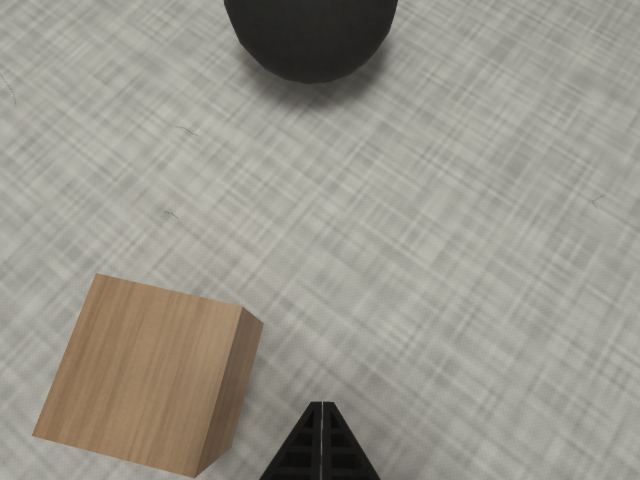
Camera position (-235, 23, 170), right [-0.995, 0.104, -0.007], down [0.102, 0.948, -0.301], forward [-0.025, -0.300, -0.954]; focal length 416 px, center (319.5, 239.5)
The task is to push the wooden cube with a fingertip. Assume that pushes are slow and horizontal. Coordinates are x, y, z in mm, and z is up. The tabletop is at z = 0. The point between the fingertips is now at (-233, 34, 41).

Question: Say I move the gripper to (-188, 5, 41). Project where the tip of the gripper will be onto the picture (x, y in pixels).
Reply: (164, 326)

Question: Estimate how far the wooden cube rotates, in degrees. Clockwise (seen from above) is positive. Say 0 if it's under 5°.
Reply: -19

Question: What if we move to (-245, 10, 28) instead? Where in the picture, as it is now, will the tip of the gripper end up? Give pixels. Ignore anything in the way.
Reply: (350, 328)
